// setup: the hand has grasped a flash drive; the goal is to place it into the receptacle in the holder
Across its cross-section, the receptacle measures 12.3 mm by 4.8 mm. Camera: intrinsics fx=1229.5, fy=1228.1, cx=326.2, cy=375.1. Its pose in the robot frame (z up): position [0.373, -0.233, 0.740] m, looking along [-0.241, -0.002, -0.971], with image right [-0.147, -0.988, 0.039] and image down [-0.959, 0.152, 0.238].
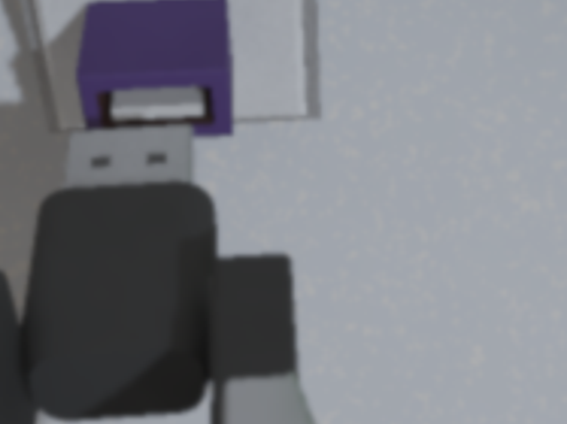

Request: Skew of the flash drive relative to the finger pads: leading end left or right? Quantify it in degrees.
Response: left, 1°

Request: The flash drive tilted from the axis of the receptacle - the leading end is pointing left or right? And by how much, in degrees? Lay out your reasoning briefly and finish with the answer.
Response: Leading end at x=134, y=146
30 mm back along its center line: x=120, y=352
If it were straight, that would be at x=114, y=352
The difference has a component of 6.1 px right
At about 12.31 px/mm, that's 6.1 / 12.31 = 0.5 mm
Its tail end leans asin(0.5 / 30) = 1° that way, so its leading end points left
=> left, 1°

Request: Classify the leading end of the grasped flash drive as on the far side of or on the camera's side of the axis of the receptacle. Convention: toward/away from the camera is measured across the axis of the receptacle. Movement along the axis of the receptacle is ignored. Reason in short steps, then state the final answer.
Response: Leading end at x=134, y=146, receptacle at x=156, y=108
Gap along the axis ≈ 10.7 mm
Pushed straight in, it lands at x=139, y=89
Its miss has a component of 17.5 px towards the camera
Scale that way ≈ 8.11 px/mm
Offset = 17.5 / 8.11 = 2.2 mm
=> camera's side

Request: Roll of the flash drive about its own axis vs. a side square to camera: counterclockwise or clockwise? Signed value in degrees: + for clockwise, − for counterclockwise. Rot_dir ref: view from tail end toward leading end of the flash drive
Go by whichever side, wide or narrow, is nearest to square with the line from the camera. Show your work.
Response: Across its leading end, its midline runs from x=73, y=150 to x=194, y=142
Square to the camera, that would run from x=72, y=140 to x=194, y=152
So it's rolled about 11° counterclockwise
=> -11

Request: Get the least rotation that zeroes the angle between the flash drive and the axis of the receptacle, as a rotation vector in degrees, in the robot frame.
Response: [-1, 0, 0]

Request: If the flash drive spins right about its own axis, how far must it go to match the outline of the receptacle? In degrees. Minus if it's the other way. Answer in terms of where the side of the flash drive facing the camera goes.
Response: 0

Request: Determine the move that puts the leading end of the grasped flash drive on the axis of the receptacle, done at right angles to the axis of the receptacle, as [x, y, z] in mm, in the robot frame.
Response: [-2.3, -1.3, -1.3]

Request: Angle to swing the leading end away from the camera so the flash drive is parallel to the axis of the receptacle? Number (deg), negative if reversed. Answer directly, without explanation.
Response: 0

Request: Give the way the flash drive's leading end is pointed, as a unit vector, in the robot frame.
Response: [0.51, -0.03, -0.86]

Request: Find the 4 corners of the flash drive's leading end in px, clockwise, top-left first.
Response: x=69, y=130, x=192, y=123, x=196, y=161, x=77, y=168

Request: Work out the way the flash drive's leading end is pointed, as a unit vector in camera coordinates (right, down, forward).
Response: [-0.08, -0.70, 0.71]
